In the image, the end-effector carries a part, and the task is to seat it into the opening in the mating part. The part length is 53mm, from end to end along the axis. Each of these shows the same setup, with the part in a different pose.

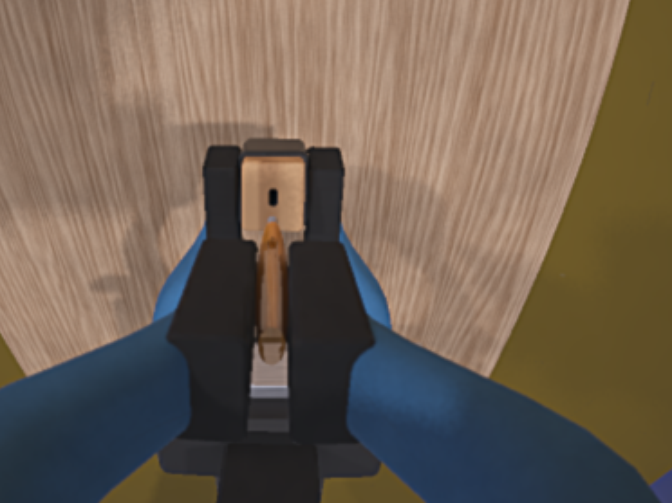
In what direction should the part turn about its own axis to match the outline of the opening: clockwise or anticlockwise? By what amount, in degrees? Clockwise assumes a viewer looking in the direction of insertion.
0.6° anticlockwise
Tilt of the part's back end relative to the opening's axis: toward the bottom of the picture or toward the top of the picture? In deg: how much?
1.3° up
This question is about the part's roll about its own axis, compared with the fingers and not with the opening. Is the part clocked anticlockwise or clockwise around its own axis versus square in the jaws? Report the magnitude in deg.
0.0°
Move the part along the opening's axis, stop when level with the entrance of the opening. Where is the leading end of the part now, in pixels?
[273, 197]

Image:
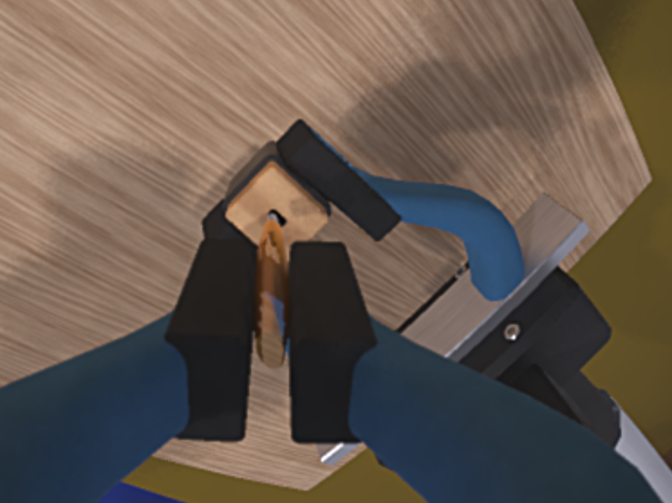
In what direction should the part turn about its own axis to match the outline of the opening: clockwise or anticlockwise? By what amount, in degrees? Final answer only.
29.1° anticlockwise
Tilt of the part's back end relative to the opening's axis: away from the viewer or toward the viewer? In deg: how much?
0.3° away
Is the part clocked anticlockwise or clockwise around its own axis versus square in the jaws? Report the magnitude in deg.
19.1° anticlockwise
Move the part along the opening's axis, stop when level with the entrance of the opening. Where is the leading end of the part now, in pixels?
[273, 214]

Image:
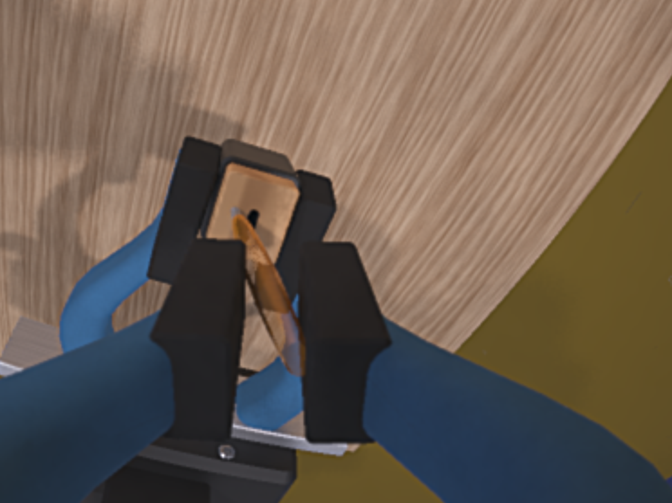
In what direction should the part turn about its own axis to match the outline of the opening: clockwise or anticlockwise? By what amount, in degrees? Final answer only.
31.2° clockwise
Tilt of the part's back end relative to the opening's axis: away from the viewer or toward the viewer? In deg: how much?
2.7° away
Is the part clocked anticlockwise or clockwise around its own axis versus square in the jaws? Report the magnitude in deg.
14.3° anticlockwise
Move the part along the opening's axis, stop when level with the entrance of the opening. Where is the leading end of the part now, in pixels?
[236, 215]

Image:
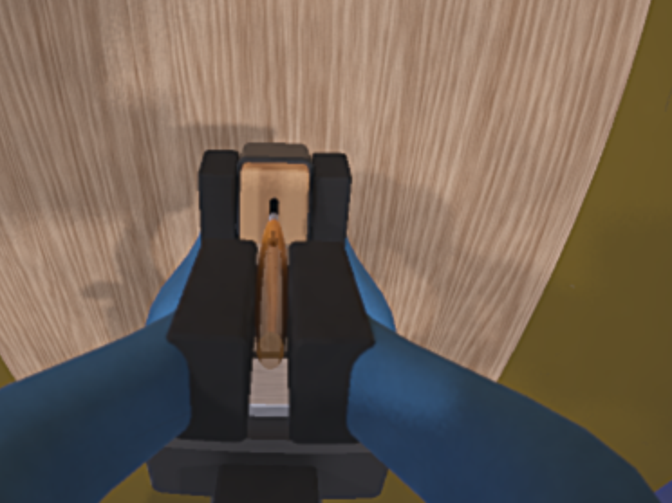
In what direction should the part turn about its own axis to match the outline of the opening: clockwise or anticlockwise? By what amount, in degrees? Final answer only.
0.0°
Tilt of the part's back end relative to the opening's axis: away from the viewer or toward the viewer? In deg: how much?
0.0°
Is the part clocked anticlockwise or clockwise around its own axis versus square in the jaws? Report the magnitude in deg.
0.0°
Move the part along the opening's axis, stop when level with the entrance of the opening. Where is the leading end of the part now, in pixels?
[274, 207]

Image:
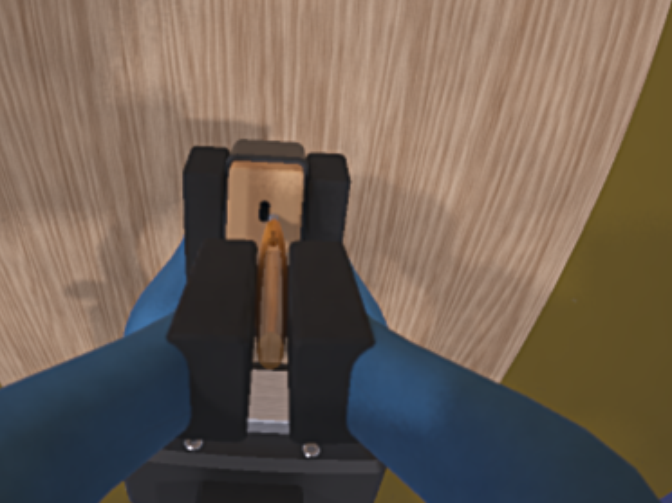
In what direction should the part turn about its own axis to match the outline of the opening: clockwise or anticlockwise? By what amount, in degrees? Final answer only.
1.9° clockwise
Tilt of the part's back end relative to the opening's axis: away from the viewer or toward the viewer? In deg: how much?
0.0°
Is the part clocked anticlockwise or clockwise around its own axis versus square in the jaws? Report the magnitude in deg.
0.0°
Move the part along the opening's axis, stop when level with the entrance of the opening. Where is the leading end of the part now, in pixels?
[273, 222]
